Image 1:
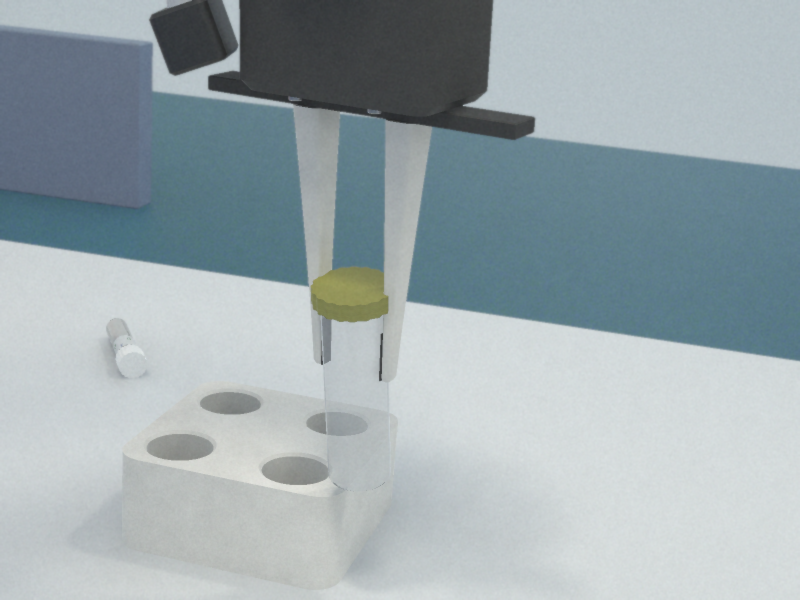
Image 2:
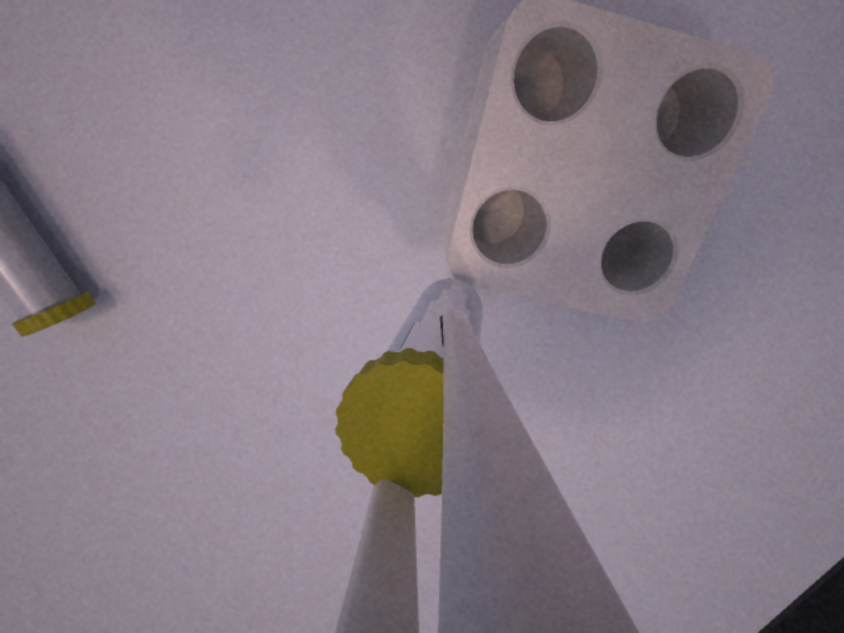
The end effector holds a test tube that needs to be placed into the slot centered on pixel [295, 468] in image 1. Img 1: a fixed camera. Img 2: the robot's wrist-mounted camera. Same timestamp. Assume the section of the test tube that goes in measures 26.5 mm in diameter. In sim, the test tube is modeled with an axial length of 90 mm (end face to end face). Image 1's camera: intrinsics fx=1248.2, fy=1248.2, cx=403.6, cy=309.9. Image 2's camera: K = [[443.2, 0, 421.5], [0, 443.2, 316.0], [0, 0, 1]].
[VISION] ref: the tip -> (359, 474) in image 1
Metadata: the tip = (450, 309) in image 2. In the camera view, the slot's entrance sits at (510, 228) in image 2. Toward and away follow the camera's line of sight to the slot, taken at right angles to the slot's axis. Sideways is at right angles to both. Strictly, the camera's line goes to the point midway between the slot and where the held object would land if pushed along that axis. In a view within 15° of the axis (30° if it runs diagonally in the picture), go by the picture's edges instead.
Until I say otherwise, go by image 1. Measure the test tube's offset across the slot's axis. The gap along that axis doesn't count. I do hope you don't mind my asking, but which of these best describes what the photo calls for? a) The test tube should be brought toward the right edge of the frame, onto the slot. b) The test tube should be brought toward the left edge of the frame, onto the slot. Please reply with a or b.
b
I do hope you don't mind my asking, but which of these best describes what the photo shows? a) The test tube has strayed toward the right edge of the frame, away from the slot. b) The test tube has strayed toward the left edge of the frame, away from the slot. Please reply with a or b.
a
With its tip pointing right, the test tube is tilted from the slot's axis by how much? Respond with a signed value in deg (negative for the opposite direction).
5.2
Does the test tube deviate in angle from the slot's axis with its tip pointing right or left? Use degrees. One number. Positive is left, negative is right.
-5.2
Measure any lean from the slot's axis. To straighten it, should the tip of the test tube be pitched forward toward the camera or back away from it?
The tip should be pitched forward toward the camera.
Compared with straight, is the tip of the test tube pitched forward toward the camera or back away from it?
The tip is pitched back away from the camera.
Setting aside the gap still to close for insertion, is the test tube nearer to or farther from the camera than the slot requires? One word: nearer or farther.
nearer
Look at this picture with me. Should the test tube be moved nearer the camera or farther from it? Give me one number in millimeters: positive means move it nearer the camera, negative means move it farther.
-27.4 mm
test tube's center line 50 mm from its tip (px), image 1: (356, 373)
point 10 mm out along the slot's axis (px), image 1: (296, 447)
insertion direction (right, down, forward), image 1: [-0.08, 0.94, 0.32]
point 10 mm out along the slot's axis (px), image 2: (515, 234)
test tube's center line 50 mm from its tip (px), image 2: (433, 358)
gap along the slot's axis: 12.3 mm
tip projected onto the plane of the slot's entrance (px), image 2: (447, 299)
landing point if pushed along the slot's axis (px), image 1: (357, 500)
